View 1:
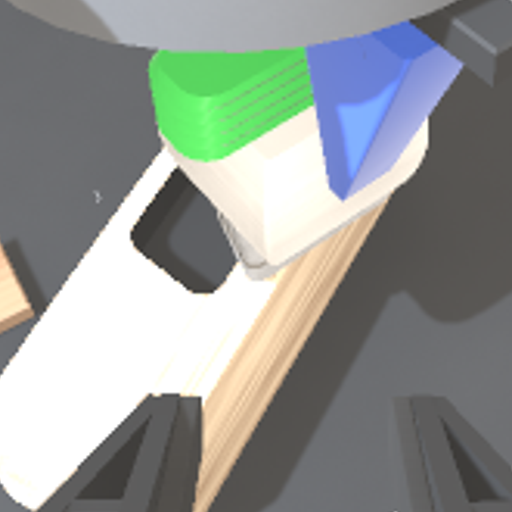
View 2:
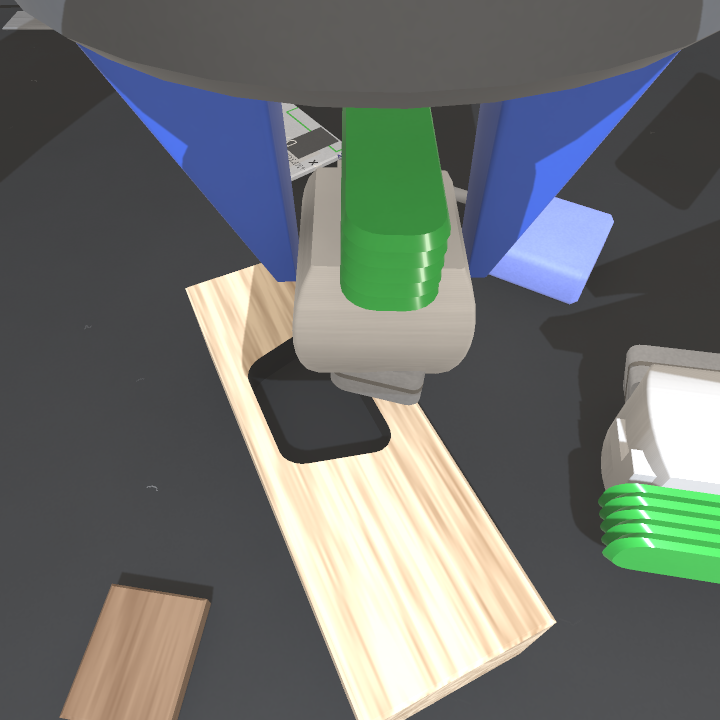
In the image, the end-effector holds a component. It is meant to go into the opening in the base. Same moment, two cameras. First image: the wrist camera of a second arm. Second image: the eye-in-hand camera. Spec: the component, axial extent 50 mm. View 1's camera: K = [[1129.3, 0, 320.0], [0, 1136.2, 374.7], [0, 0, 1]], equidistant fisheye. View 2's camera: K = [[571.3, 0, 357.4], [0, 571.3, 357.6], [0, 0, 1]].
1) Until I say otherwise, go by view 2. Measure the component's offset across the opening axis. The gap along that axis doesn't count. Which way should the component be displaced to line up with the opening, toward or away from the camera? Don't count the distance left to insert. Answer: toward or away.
toward
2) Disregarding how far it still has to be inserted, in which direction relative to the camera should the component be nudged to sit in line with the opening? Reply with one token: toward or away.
toward
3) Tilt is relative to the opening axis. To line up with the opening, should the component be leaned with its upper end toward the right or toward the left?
Its upper end should be leaned toward the left.
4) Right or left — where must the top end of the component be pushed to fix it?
It must be pushed to the left.
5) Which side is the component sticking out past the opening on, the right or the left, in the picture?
right
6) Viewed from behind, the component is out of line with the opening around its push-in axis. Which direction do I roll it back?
Counterclockwise
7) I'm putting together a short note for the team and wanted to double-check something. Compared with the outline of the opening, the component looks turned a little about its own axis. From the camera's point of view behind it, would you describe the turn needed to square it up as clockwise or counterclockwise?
Counterclockwise
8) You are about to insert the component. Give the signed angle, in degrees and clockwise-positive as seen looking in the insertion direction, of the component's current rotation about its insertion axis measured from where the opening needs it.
+24.7°
